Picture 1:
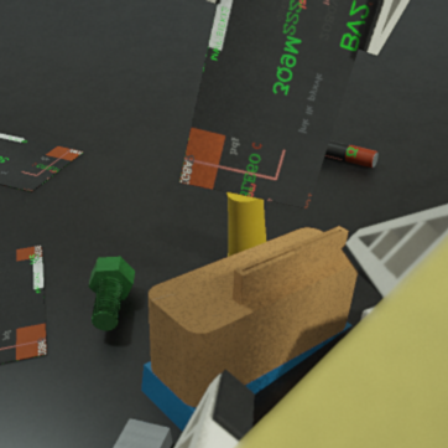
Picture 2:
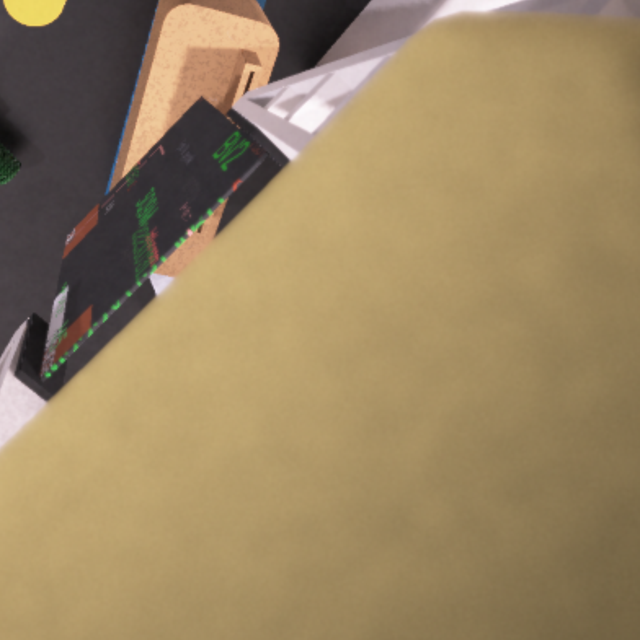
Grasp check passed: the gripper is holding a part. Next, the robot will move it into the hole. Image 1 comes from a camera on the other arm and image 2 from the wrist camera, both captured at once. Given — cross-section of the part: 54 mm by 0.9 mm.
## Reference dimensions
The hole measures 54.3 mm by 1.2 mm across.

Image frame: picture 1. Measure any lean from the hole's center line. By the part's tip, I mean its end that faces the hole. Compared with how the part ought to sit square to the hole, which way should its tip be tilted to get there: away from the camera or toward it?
Away from the camera

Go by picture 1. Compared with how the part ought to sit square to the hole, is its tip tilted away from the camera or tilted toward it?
Toward it

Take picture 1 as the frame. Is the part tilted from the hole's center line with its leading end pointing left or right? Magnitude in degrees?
10° left

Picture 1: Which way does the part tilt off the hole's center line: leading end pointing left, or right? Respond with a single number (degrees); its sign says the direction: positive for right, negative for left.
-10

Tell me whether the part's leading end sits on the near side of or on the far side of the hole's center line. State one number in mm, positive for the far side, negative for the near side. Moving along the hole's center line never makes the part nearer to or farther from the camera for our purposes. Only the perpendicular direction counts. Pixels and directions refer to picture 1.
+15

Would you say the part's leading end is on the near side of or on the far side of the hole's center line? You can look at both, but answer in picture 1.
far side

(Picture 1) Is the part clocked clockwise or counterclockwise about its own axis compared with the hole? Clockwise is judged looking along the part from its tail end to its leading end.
clockwise

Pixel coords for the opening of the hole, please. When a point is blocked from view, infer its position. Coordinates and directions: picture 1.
(294, 249)

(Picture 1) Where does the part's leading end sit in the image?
(245, 196)

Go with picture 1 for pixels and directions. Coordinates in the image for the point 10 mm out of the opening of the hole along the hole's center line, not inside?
(298, 226)

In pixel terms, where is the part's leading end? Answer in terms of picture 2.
(134, 167)

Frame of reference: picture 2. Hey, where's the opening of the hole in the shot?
(224, 156)

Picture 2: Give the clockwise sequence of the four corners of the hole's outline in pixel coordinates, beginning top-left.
(249, 74), (253, 75), (201, 230), (197, 229)

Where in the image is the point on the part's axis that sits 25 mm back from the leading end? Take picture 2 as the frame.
(137, 188)

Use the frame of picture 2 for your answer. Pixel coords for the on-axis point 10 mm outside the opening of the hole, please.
(227, 171)

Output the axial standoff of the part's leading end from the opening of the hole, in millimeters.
13

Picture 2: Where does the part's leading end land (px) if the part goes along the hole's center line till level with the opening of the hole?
(134, 148)

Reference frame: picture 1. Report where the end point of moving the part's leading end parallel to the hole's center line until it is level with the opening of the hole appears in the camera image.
(243, 224)
